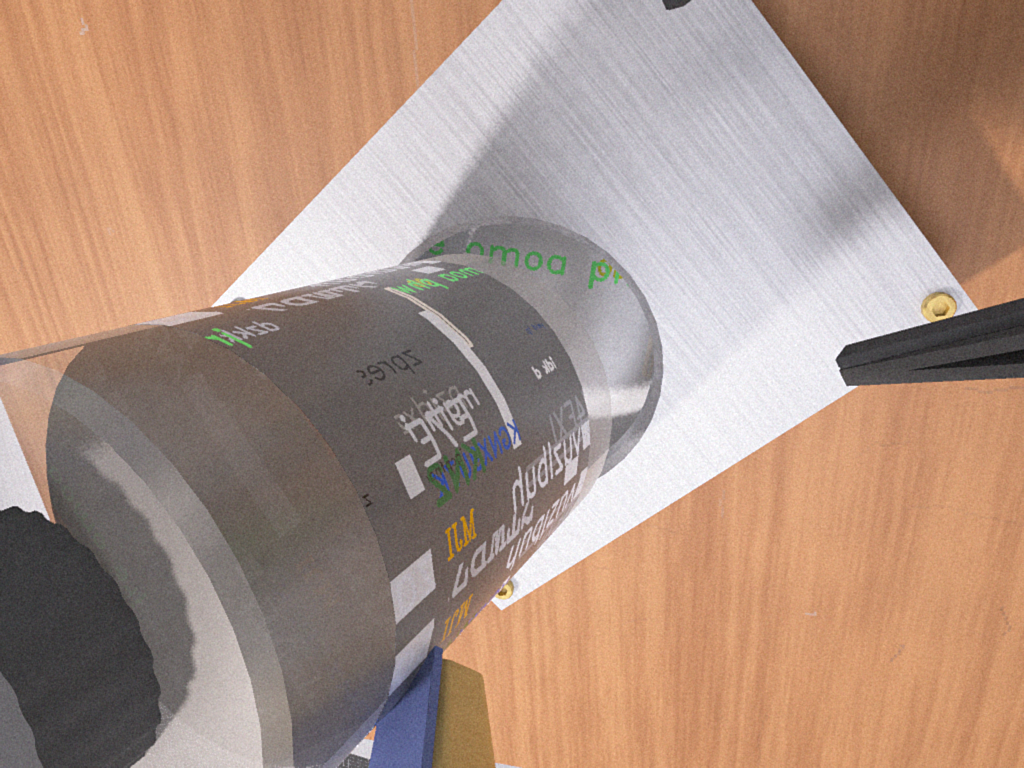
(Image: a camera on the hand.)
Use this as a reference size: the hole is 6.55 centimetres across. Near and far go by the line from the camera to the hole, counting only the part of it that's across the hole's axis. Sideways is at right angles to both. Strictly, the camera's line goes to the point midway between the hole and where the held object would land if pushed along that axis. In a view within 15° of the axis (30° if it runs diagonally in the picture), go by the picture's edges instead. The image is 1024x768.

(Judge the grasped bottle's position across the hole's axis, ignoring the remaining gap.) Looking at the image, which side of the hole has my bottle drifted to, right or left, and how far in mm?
Left, 3.4 mm

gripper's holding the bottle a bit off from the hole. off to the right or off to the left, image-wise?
to the left

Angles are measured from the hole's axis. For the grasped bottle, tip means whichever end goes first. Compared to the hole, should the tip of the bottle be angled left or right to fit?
Left.

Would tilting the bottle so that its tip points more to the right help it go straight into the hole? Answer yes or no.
no

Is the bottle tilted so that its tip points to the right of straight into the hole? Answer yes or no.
yes

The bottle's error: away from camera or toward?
Away from the camera.

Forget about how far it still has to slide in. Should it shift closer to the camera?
Yes

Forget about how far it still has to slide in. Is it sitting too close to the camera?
No
